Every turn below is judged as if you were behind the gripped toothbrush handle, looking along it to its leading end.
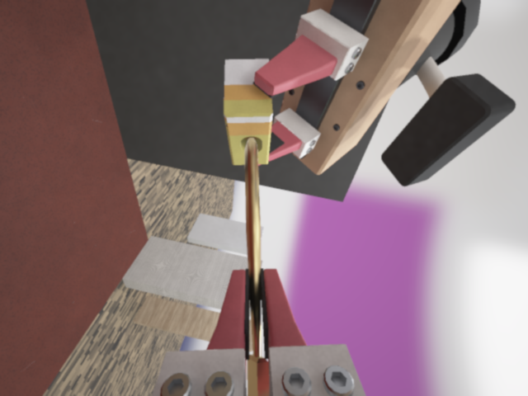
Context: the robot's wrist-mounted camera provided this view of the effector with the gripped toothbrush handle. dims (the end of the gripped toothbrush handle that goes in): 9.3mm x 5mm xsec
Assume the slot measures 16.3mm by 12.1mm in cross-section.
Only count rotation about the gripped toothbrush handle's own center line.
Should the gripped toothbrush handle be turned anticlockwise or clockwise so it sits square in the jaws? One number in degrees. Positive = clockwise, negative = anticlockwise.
-18.4
